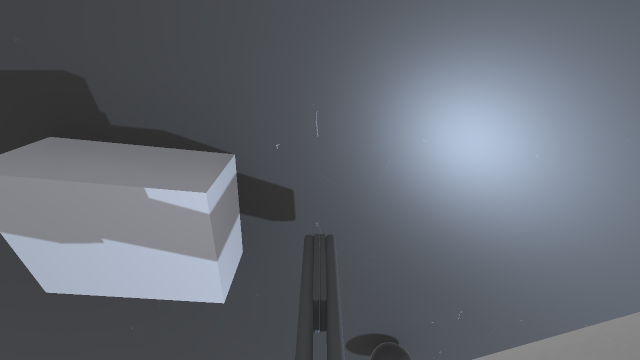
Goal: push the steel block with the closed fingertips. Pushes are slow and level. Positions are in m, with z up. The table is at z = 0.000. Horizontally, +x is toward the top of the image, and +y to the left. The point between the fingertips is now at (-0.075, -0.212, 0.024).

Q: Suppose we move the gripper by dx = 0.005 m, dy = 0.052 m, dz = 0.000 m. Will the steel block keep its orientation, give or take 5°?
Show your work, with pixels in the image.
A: The push goes from (319, 249) to (202, 241).
In the image, it goes mostly left.
The center of mass is at (140, 223). Projected to the push's height, it's at (128, 235).
The push's line passes through the center of mass.
Pushing left, through the center of mass, slides it with almost no turn.
Answer: Yes.

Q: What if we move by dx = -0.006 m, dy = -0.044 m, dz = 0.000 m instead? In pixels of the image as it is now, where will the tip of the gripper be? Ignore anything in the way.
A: (414, 258)

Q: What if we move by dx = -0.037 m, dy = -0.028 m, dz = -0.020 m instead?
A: (365, 267)

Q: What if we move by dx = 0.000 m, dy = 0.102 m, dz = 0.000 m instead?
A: (94, 250)
